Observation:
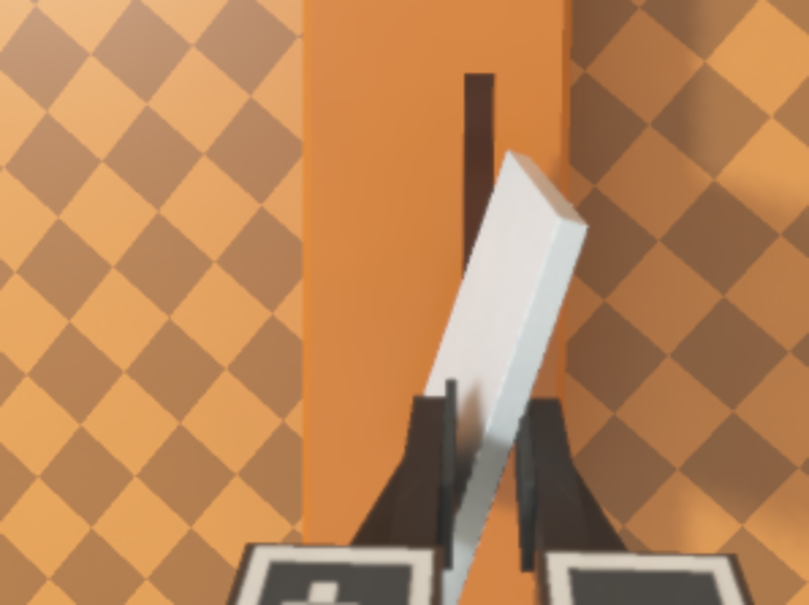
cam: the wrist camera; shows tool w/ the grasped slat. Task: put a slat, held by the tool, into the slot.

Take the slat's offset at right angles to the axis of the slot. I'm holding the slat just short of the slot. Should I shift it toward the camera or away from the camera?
I should shift it toward the camera.

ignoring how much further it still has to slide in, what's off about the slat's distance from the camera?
it's too far

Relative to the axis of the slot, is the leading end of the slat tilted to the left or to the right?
Left

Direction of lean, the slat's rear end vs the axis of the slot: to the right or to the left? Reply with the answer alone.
Right

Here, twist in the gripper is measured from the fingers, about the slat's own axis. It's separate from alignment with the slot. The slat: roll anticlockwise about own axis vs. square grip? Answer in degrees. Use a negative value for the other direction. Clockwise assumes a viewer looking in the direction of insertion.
-18.3

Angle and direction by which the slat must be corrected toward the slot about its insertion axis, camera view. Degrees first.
18.3° counterclockwise

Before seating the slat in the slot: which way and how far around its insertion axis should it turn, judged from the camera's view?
counterclockwise 18.3°
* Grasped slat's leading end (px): [457, 330]
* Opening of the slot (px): [477, 254]
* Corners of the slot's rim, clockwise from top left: [464, 73], [495, 73], [491, 431], [460, 431]
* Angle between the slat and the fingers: 11.2°
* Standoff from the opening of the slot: 8.3 mm
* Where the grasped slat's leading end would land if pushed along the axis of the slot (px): [458, 309]
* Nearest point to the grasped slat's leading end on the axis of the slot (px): [477, 271]
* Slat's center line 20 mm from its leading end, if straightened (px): [454, 394]
